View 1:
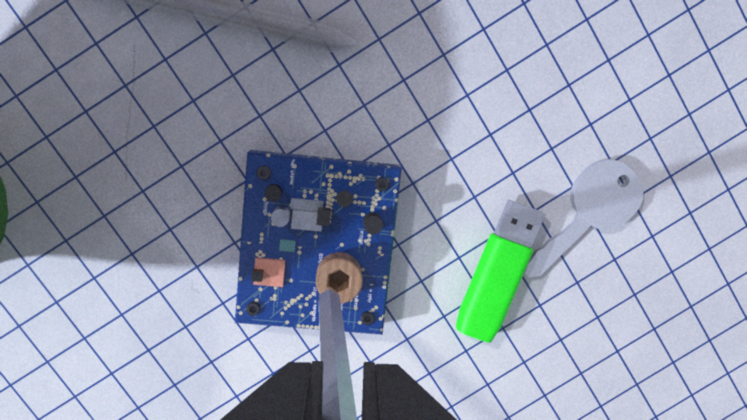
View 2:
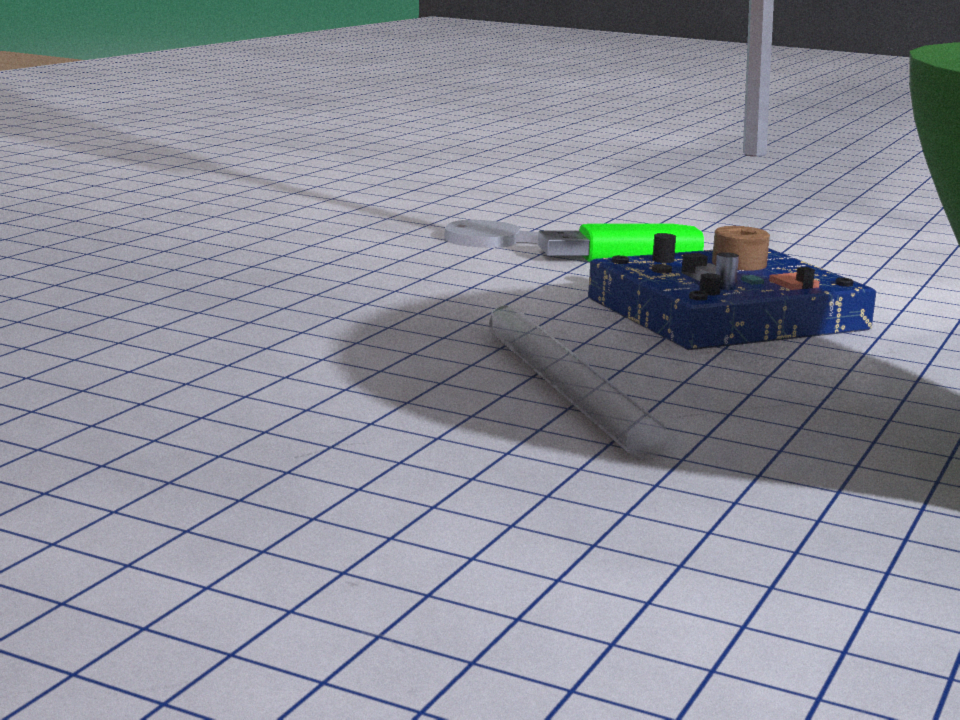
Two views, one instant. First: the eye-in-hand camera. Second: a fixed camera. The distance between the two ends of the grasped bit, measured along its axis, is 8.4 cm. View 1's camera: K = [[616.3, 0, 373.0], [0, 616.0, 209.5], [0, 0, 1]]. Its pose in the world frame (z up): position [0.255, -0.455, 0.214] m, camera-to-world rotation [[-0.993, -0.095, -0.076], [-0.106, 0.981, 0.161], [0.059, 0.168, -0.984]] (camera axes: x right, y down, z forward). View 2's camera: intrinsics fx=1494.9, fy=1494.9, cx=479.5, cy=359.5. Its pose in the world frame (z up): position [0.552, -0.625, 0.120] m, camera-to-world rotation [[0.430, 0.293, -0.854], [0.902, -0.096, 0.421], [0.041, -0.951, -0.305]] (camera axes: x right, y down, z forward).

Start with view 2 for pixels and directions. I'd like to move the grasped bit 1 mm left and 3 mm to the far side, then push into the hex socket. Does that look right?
No. Swing the grasped bit's tail end 3° right, pivoting on its tip. Twist it 4° clockwise, as seen from its tail end. Then make that move, and slide it straight in.
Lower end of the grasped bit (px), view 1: (329, 299)
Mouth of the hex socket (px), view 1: (339, 281)
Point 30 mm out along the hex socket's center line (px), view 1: (339, 315)
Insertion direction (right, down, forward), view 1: [-0.06, -0.17, 0.98]
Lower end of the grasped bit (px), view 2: (754, 154)
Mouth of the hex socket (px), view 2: (742, 231)
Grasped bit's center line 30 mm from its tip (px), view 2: (760, 30)
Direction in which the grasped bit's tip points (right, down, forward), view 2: [0.01, 0.95, 0.30]
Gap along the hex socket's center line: 20 mm
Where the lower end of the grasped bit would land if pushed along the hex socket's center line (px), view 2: (746, 234)
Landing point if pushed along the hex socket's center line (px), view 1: (329, 278)

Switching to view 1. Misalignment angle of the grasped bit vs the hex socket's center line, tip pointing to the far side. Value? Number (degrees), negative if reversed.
2

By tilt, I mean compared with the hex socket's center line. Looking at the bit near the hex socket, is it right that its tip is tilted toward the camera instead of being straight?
No
